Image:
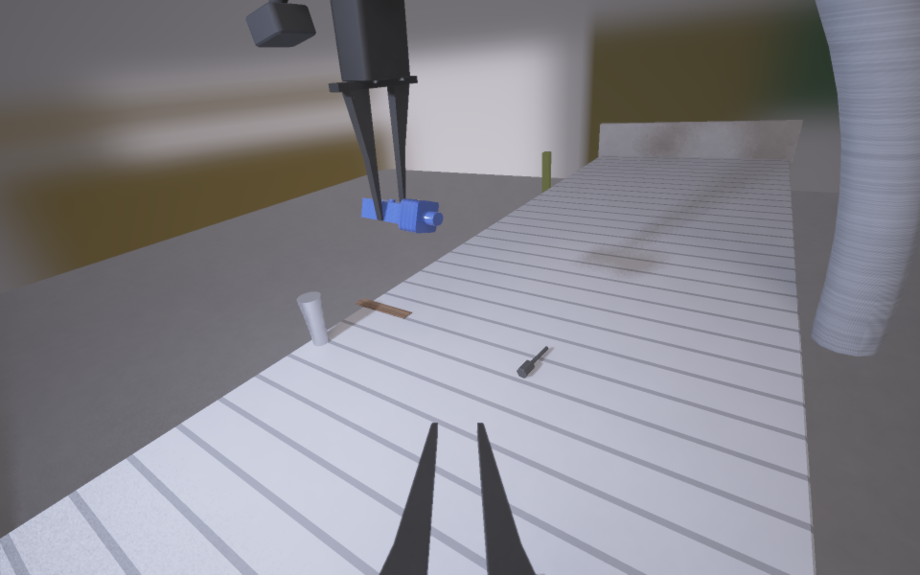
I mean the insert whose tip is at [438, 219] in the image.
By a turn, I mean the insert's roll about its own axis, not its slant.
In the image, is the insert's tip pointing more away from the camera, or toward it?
Toward

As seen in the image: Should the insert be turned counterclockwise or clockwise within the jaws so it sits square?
Counterclockwise

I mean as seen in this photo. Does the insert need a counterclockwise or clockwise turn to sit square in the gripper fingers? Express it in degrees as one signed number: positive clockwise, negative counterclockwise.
-18
